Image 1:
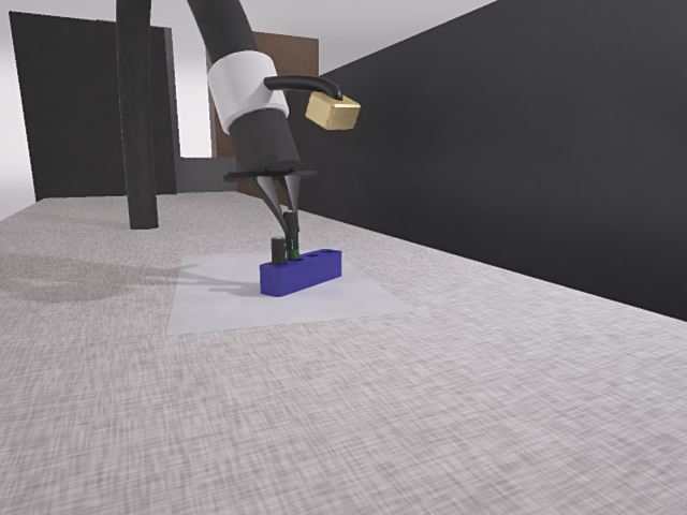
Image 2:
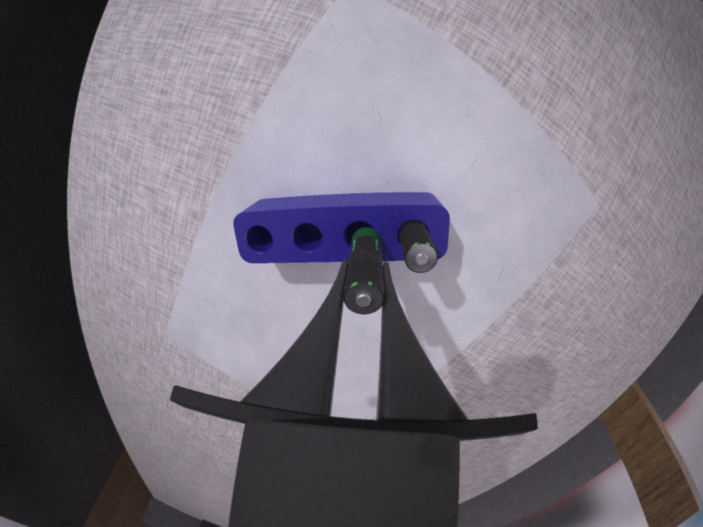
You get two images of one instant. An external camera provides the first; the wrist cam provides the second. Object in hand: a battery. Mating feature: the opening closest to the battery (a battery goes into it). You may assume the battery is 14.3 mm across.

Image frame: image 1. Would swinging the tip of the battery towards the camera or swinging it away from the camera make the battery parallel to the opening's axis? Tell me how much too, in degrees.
1° away
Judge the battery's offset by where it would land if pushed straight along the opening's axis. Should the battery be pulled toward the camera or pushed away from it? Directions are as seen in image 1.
pushed
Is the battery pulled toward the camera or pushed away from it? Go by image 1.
pulled
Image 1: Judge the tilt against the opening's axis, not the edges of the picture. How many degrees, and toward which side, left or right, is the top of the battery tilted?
2 degrees, left
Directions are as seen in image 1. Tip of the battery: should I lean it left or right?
Left.
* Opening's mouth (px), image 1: [296, 259]
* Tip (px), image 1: [292, 258]
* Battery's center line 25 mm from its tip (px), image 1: [291, 235]
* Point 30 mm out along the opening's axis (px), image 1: [295, 231]
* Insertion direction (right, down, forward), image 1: [0.00, 0.98, 0.22]
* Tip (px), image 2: [366, 240]
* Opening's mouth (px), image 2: [359, 236]
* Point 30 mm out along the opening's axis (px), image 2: [356, 262]
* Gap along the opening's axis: 1.4 mm
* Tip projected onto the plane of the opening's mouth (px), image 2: [366, 239]
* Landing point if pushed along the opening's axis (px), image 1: [292, 259]
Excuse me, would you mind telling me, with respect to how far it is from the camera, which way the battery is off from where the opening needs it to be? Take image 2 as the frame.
Too far from the camera
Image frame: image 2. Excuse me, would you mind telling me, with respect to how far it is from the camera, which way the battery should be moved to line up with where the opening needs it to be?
Nearer the camera
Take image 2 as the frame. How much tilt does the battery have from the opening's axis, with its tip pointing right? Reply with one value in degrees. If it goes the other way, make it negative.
-1
